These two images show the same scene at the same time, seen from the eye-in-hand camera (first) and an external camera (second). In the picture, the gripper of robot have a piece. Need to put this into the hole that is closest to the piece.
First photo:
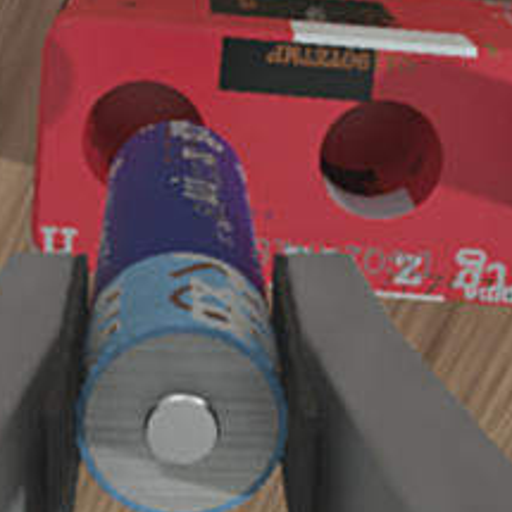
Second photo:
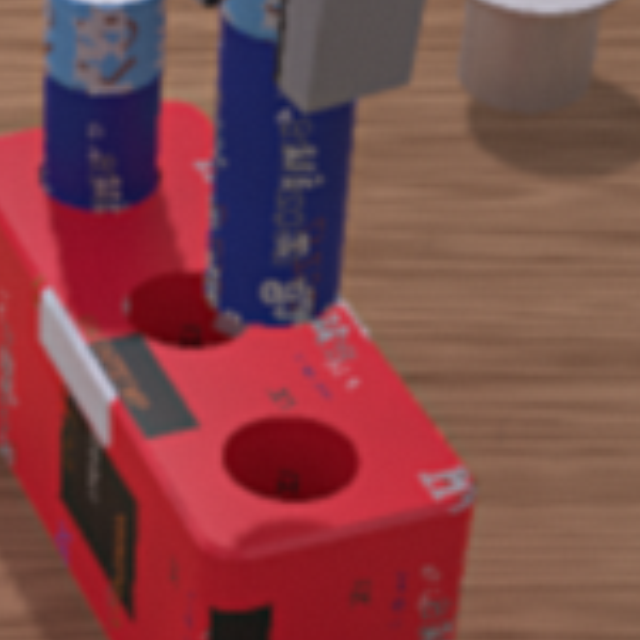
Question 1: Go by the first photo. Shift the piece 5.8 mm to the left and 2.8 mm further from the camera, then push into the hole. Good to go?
Yes. It's already straight, so go ahead.
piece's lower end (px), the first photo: [176, 186]
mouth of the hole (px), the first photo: [144, 140]
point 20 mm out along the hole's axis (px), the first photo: [140, 177]
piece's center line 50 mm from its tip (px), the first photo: [179, 333]
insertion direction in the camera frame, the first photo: [0.00, -0.18, 0.98]
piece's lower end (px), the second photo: [272, 289]
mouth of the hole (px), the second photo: [290, 458]
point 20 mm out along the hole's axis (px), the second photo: [299, 362]
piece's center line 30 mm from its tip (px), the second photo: [283, 130]
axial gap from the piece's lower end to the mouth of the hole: 31.1 mm
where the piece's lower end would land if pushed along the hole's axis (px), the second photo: [259, 441]
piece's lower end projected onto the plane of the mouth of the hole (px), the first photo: [177, 127]
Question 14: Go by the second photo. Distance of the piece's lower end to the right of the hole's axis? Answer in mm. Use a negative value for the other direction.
-5.2
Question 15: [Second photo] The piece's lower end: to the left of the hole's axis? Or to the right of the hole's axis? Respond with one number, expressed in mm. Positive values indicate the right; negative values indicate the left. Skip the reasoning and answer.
-5.2
